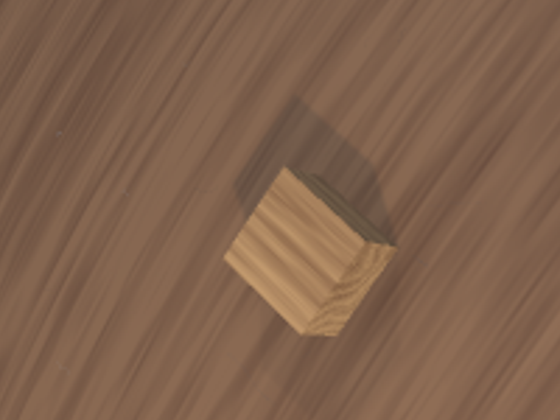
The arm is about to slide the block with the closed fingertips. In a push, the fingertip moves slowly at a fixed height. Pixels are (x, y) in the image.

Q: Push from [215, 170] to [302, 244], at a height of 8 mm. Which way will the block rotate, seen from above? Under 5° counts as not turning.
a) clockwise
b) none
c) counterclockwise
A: b
